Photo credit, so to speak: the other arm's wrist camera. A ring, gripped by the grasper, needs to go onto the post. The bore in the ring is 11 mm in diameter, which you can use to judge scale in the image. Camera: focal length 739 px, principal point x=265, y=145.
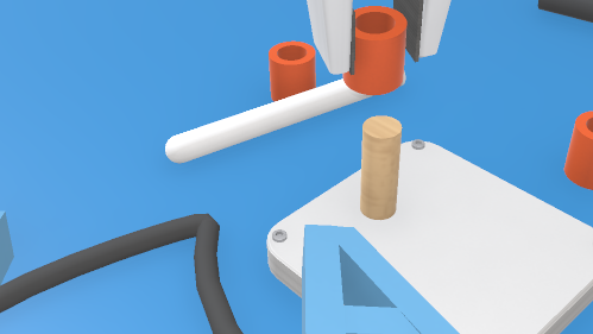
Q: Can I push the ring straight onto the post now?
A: Not yet. Swing the ring's top 5 deg away from the camera, pivoting on its bottom. Shift the ring 0.0031 m right and 0.0215 m toward the camera. Then slide it straight on.

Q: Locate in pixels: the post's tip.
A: x=382, y=126

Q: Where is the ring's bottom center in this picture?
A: x=373, y=77

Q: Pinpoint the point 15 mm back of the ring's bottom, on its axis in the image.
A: x=374, y=33

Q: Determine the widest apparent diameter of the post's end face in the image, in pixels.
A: 39 px

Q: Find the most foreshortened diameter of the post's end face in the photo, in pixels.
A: 23 px

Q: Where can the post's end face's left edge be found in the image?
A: x=362, y=125

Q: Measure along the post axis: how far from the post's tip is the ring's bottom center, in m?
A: 0.0018 m

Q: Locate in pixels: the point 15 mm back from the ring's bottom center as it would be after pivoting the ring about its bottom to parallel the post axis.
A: x=375, y=31

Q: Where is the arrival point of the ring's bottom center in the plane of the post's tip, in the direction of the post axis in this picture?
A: x=372, y=82
